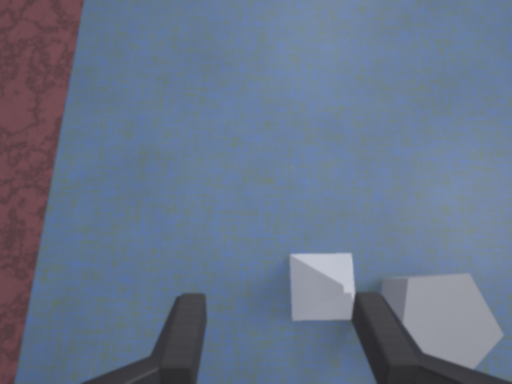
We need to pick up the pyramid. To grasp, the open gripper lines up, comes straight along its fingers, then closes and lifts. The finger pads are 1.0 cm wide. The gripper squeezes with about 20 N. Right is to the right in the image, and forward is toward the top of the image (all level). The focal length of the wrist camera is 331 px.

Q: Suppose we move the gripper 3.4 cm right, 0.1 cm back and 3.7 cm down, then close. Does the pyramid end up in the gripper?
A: No
